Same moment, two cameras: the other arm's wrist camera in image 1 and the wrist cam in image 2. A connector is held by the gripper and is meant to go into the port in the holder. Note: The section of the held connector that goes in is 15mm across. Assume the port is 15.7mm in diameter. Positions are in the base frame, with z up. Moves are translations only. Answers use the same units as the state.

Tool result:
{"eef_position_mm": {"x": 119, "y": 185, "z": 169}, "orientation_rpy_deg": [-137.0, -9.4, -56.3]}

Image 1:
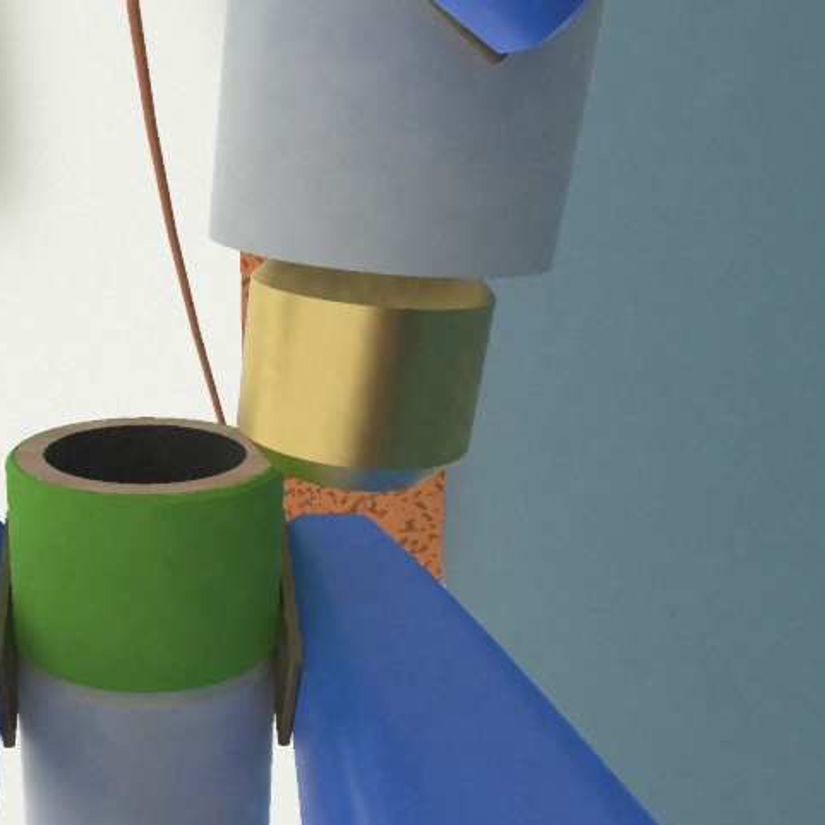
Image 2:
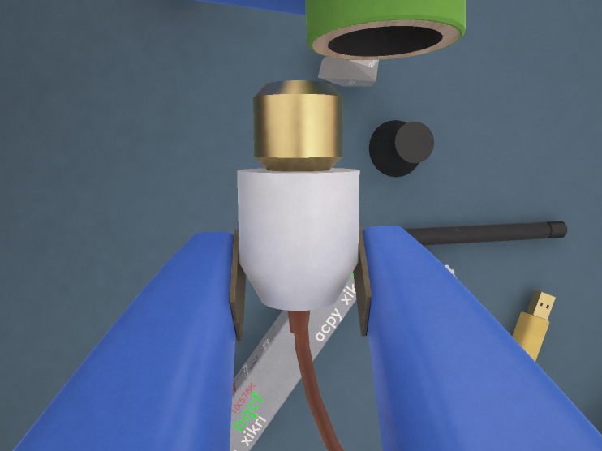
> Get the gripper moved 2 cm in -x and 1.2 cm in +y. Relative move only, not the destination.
{"x": -20, "y": 12, "z": 0}
